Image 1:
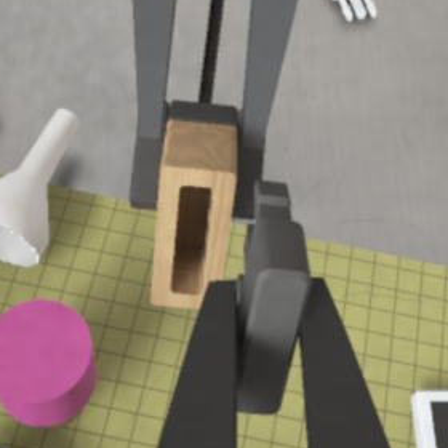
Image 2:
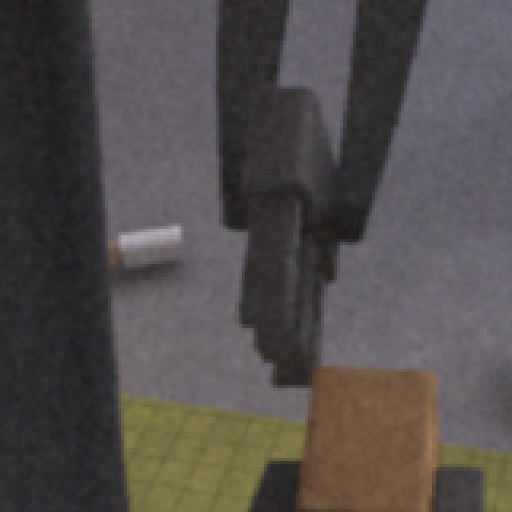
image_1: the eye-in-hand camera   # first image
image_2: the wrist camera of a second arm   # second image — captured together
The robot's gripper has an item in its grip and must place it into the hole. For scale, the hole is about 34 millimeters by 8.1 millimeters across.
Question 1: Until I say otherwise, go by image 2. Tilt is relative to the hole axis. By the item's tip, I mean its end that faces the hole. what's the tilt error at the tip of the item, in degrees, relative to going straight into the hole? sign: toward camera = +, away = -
-4°
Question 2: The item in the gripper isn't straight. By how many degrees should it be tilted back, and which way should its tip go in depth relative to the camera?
4°, tip toward the camera
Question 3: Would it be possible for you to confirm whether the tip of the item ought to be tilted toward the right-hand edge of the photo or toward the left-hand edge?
It ought to be tilted toward the left-hand edge.
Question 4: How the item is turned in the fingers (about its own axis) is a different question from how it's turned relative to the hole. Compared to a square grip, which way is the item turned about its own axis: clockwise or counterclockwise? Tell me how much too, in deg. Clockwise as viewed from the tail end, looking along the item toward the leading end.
clockwise, 11°
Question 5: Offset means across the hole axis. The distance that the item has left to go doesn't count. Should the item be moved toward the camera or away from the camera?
away from the camera
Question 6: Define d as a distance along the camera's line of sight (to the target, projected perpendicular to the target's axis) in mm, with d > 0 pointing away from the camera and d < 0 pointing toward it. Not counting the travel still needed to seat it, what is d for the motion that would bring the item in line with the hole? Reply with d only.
7.3
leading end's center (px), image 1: (260, 235)
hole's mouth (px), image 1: (191, 242)
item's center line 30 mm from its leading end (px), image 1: (267, 321)
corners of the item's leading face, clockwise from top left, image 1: (255, 179), (287, 183), (265, 287), (235, 284)
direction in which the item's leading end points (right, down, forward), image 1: [-0.03, -0.50, 0.86]
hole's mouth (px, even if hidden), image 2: (382, 423)
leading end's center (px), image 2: (280, 356)
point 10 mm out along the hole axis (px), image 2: (387, 365)
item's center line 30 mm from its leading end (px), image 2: (297, 185)
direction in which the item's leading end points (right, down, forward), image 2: [-0.02, 0.88, -0.47]
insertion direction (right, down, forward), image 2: [-0.04, 0.85, -0.52]
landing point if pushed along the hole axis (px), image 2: (274, 396)
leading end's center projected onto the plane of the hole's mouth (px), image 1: (260, 218)
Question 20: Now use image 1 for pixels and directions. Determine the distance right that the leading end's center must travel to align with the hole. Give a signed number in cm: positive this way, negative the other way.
-1.65
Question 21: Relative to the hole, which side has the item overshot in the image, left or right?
Right
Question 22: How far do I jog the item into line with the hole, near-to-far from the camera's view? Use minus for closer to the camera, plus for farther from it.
+8.2 mm
